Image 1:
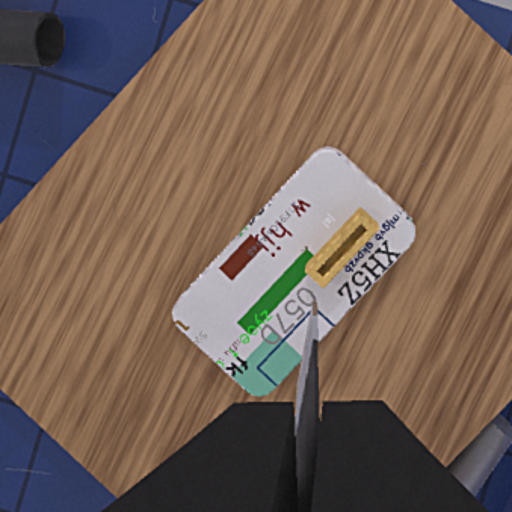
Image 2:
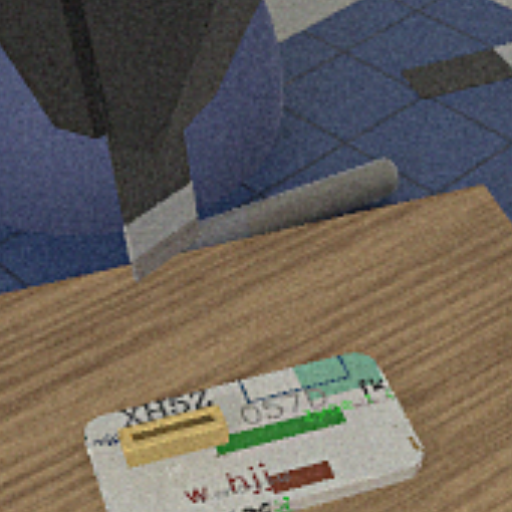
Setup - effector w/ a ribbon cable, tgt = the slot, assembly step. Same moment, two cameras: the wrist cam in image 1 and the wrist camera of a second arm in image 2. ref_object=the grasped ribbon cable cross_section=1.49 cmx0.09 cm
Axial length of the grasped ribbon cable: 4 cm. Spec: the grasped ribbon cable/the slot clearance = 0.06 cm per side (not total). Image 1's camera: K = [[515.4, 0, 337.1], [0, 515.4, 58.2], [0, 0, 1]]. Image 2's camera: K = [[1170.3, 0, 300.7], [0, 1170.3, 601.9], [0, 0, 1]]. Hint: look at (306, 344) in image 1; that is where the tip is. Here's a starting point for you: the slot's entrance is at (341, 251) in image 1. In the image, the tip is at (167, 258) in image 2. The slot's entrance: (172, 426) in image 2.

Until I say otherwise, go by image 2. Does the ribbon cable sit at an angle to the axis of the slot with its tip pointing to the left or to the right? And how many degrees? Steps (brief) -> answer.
Tip at (167, 258)
10 mm back along its center line: (158, 202)
If it were straight, that would be at (160, 206)
The difference has a component of 2.2 px to the left
At about 6.45 px/mm, that's 2.2 / 6.45 = 0.3 mm
Its back end leans asin(0.3 / 10) = 2° that way, so its tip points to the right
So: right, 2 degrees
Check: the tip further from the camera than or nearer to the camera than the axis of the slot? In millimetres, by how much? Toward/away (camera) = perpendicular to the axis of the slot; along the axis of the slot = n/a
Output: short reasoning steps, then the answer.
Image 2: tip at (167, 258), slot at (172, 426)
Image 1: tip at (306, 344), slot at (341, 251)
Let g be the gap along the axis, d the offset away from image 2's camera, and s the offset to the right in image 2
s ≈ 3.2 mm
In image 2 it looks 26.7 mm out along the axis: 0.7 g + 0.71 d - 0.01 s = 26.7
In image 1 it looks -5.0 mm across the axis (right is positive): 0.65 d - 0.76 s = -5.0
Solving: g = 42.2 mm, d = -4.0 mm
So: nearer, 4.0 mm
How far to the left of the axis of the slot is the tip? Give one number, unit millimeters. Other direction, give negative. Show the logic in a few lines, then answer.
Tip at (167, 258), slot at (172, 426)
Gap along the axis ≈ 42.3 mm
Pushed straight in, it lands at (190, 439)
Its miss has a component of 16.5 px to the right
Scale that way ≈ 5.21 px/mm
Offset = 16.5 / 5.21 = 3.2 mm
So: -3.2
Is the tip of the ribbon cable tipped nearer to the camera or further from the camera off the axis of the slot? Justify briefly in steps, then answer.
If it were straight, the ribbon cable would be seen about 52° from end-on
It's seen about 58° from end-on
Its back end leans 58 - 52 = 6° further from the camera, so its tip points nearer to the camera
So: nearer
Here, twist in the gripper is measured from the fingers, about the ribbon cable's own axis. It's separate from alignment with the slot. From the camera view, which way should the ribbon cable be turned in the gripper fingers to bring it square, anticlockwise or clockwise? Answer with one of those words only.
anticlockwise
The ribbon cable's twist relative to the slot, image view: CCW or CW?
CCW
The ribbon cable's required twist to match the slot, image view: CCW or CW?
CW
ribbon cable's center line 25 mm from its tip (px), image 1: (306, 479)
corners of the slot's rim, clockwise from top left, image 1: (361, 224), (367, 230), (322, 277), (316, 271)
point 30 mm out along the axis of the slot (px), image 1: (338, 314)
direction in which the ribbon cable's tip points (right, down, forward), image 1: [-0.06, -0.08, 1.00]
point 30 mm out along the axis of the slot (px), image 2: (154, 304)
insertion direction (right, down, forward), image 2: [0.01, 0.58, 0.82]
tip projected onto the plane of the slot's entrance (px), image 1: (321, 246)
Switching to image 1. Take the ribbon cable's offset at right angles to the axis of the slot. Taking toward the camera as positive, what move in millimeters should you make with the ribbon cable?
-0.7 mm
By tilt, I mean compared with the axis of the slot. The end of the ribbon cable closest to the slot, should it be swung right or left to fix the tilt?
It should be swung right.
